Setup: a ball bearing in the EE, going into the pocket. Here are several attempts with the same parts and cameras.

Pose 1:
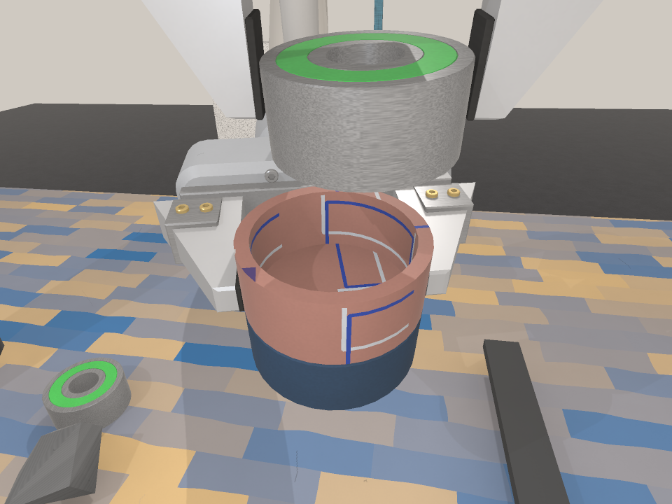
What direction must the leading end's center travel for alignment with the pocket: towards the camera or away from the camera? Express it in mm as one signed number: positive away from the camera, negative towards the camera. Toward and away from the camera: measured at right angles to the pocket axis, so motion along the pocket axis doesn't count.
-2.8
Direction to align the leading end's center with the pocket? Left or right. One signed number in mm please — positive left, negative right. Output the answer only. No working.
7.2
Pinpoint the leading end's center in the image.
[364, 144]
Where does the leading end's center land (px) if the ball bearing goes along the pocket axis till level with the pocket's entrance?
[360, 228]
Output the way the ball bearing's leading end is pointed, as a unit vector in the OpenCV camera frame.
[0.04, 0.78, 0.62]

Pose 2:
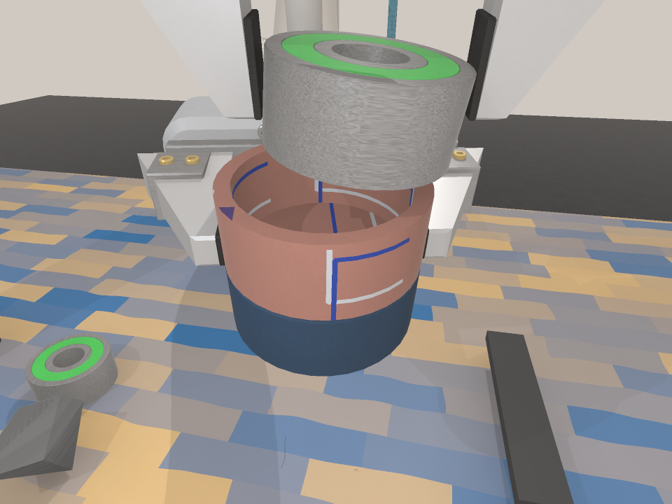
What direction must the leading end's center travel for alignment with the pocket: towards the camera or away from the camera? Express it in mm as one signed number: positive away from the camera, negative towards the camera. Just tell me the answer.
-3.0
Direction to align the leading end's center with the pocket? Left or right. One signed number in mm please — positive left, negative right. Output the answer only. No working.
7.4
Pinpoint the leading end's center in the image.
[356, 144]
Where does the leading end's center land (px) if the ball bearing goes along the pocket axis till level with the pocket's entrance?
[354, 174]
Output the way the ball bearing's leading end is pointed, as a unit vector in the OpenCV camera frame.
[-0.11, 0.80, 0.59]

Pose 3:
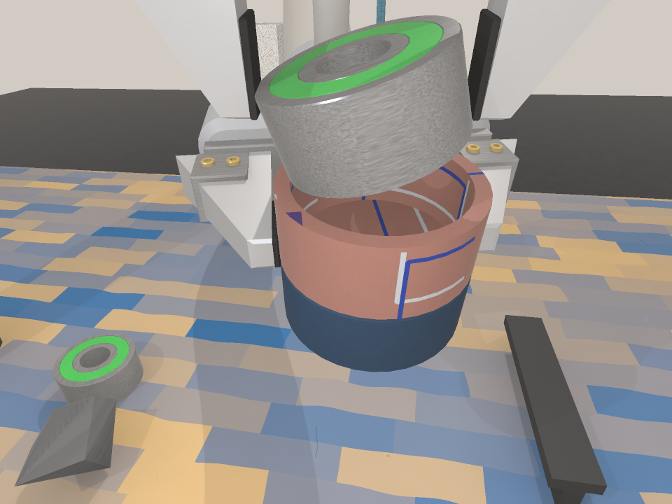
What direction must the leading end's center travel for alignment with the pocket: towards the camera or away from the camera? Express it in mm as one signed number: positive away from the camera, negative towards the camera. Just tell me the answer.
-2.0
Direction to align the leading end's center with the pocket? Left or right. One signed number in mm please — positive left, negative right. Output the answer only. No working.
-2.1
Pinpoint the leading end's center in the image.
[375, 143]
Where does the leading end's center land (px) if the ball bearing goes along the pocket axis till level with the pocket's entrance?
[372, 175]
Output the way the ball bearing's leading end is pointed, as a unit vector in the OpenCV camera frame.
[0.30, 0.74, 0.60]

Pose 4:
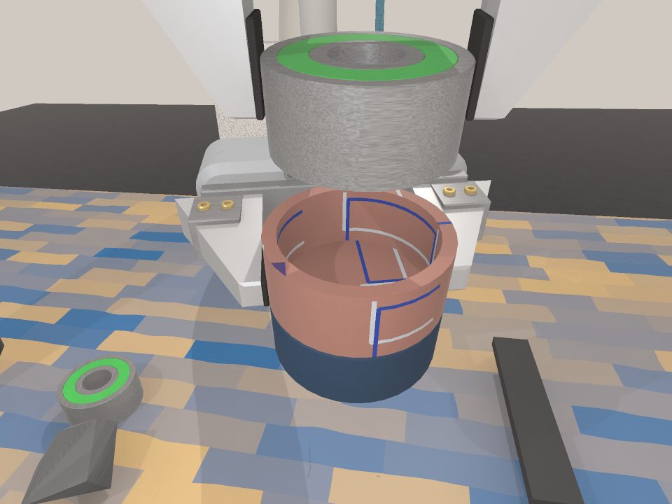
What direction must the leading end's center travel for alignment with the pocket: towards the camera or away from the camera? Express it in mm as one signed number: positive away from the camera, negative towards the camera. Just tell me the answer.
0.0
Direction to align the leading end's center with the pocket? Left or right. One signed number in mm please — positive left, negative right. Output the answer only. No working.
0.0
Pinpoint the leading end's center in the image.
[362, 144]
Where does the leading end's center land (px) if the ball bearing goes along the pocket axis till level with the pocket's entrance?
[358, 229]
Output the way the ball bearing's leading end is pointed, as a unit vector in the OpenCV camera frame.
[0.00, 0.79, 0.62]

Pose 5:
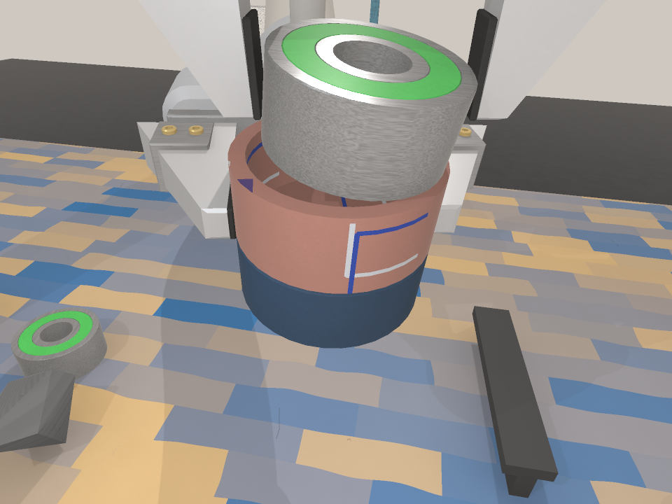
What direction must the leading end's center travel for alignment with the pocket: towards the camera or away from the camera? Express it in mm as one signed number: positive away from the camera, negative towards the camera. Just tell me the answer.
-0.9
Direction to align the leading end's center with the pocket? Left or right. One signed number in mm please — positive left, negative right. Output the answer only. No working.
3.3
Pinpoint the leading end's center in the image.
[354, 142]
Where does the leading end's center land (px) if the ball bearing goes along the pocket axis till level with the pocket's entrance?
[353, 152]
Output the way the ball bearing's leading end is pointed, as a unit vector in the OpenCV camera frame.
[-0.15, 0.70, 0.70]

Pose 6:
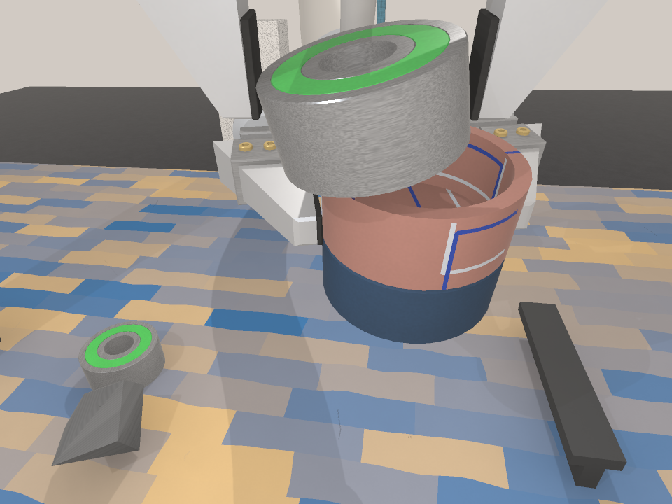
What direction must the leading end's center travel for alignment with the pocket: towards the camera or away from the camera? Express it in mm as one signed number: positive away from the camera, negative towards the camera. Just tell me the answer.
7.2
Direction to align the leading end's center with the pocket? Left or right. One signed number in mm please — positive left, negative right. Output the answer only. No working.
-12.4
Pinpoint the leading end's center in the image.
[372, 143]
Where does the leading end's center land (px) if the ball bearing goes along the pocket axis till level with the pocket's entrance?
[371, 168]
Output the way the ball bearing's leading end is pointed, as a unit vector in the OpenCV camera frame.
[0.23, 0.74, 0.63]

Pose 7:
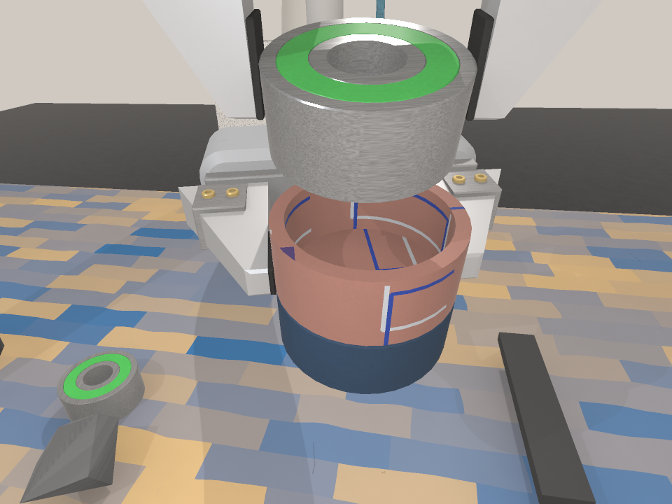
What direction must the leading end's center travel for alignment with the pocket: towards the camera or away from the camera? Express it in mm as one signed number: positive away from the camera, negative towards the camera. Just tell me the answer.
-1.4
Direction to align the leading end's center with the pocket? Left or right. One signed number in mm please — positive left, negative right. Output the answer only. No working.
-2.6
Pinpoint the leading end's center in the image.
[361, 142]
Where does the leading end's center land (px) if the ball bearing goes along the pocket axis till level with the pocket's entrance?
[358, 211]
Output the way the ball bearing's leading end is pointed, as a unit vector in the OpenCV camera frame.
[0.00, 0.68, 0.74]

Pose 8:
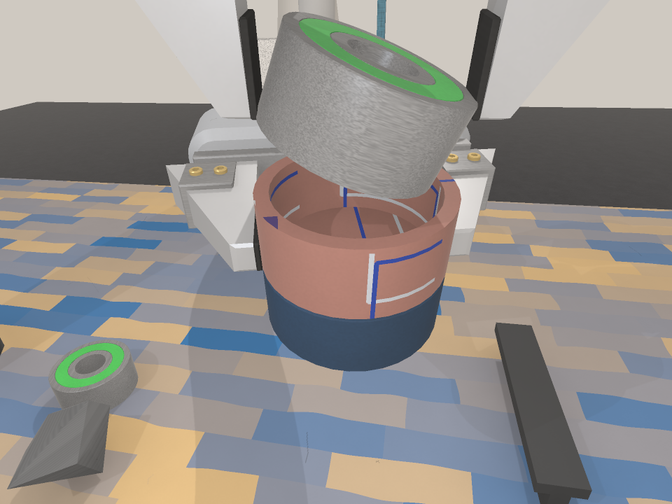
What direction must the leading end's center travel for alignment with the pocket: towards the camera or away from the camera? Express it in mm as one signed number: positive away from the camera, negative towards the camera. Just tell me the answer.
1.9
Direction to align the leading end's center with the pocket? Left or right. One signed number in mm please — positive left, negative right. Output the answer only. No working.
-2.4
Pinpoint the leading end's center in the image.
[347, 142]
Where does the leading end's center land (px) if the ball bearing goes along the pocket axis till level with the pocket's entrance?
[346, 190]
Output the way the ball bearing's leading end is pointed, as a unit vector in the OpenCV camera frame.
[-0.36, 0.74, 0.58]
